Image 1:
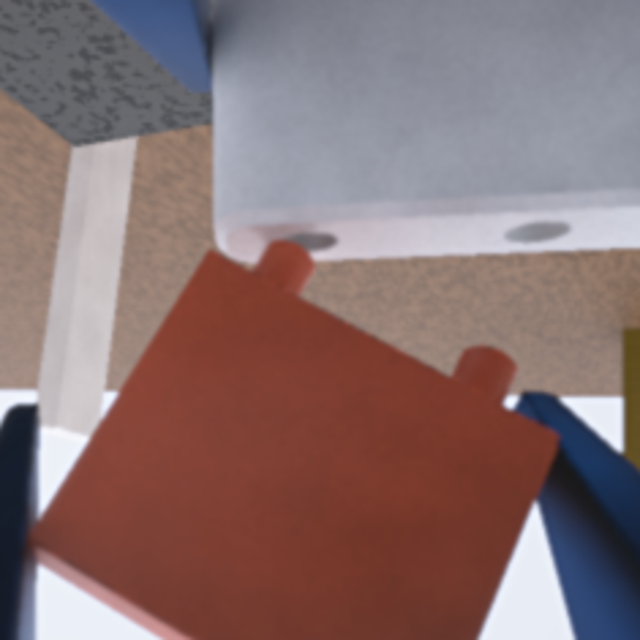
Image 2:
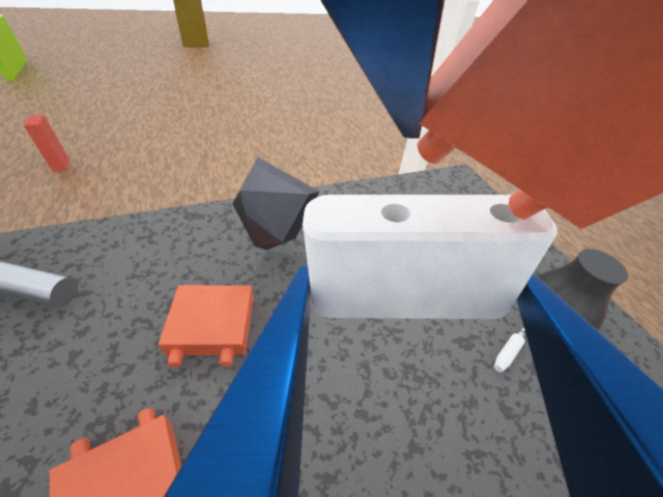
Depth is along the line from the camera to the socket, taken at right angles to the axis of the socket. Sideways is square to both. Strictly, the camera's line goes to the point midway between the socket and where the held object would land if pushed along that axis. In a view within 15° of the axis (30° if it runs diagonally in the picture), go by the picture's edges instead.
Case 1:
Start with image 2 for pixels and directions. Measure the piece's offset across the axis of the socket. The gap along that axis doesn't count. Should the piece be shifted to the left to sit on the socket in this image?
Yes

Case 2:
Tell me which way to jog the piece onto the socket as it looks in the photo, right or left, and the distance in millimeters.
Left, 3 millimeters

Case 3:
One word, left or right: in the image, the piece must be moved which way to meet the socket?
left

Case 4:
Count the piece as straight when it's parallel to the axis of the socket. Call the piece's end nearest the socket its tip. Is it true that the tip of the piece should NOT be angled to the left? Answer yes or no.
yes

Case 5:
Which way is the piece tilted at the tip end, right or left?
Left

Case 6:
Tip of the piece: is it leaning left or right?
Left.

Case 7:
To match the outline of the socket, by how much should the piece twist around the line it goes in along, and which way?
Anticlockwise, 10°.

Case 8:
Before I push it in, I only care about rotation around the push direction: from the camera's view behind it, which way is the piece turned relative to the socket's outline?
Clockwise

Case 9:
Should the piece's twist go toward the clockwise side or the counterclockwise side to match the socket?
counterclockwise

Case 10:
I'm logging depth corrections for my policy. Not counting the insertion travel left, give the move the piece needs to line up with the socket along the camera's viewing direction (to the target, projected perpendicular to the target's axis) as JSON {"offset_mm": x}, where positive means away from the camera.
{"offset_mm": -2}

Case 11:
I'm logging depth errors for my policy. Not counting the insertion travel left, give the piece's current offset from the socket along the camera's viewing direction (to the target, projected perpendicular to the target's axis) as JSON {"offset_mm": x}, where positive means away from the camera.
{"offset_mm": 2}

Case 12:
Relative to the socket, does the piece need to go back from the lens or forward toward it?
Forward toward the lens, 2 mm.

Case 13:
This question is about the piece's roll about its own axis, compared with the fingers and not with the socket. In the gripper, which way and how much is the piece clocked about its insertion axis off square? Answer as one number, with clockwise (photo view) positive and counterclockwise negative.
4°

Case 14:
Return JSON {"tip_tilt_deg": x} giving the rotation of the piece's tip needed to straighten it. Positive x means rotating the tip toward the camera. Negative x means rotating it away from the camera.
{"tip_tilt_deg": 4}

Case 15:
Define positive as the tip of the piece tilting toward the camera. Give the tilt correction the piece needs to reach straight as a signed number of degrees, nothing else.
4
